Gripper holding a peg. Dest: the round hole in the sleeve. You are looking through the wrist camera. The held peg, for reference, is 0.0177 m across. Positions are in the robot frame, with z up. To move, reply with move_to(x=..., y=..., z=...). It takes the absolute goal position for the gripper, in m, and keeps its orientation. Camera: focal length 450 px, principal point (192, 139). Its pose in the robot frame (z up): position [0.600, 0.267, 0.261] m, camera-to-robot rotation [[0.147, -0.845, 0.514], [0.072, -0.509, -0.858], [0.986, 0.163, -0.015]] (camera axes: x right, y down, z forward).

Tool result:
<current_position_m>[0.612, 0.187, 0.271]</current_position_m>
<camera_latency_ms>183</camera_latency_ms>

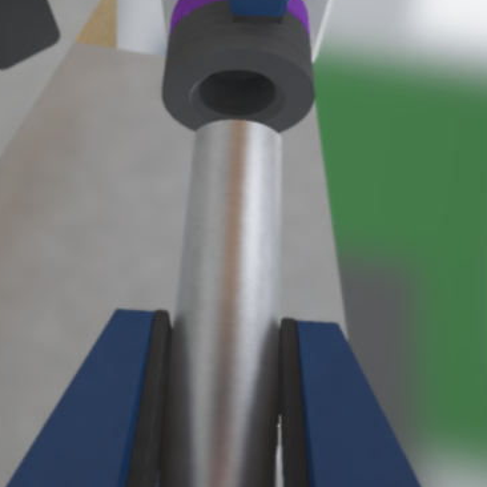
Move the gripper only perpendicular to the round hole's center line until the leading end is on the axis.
move_to(x=0.612, y=0.180, z=0.272)
